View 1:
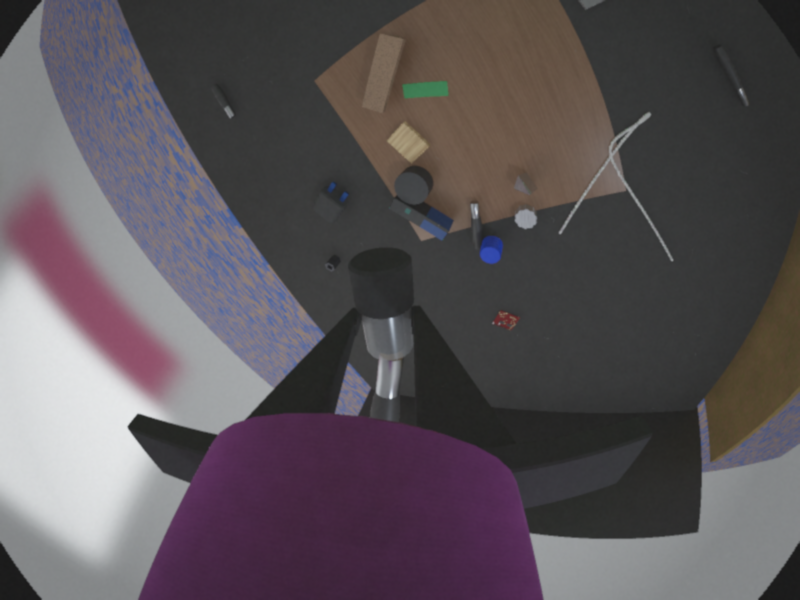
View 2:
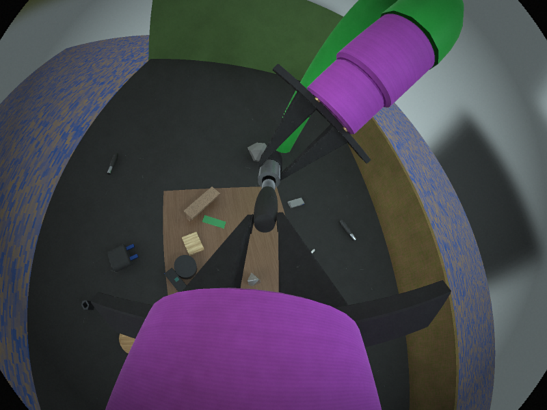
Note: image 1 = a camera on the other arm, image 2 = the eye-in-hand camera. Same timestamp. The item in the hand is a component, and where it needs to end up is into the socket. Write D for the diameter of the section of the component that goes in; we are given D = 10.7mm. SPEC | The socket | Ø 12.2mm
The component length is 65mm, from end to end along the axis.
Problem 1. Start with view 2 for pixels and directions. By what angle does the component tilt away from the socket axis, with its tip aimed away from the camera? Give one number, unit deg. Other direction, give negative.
19

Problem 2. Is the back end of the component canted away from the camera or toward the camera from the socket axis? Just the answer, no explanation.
toward

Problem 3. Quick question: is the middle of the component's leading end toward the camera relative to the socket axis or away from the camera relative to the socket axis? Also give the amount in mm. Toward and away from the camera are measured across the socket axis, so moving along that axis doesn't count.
0.1 mm toward

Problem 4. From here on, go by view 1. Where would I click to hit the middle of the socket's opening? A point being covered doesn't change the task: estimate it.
[390, 344]

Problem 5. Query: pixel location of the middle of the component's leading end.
[391, 354]

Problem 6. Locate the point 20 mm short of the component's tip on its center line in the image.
[387, 392]

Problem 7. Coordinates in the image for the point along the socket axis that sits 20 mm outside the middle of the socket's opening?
[394, 376]

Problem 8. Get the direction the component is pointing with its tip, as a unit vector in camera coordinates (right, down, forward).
[0.11, -0.95, -0.30]

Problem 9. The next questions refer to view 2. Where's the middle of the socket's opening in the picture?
[268, 181]

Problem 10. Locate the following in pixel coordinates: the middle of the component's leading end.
[268, 185]

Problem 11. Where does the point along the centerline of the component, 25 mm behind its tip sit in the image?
[267, 196]

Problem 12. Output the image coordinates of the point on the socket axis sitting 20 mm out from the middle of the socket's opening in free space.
[267, 196]

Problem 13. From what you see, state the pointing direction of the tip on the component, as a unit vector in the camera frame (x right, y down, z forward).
[0.01, -0.41, 0.91]

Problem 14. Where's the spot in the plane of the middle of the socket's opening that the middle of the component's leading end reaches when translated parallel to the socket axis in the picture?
[269, 181]

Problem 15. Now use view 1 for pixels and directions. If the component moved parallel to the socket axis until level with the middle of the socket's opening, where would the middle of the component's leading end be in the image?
[390, 344]
